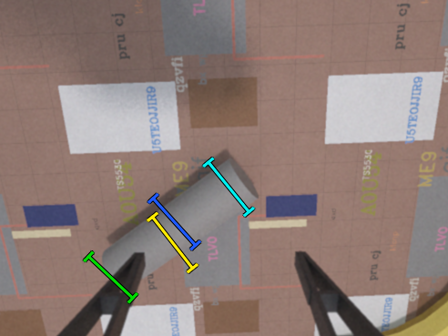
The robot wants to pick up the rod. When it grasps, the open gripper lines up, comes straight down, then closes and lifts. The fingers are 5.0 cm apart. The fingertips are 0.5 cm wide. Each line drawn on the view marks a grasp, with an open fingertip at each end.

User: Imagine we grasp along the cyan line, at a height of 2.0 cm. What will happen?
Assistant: It's held firmly, and lifts cleanly.
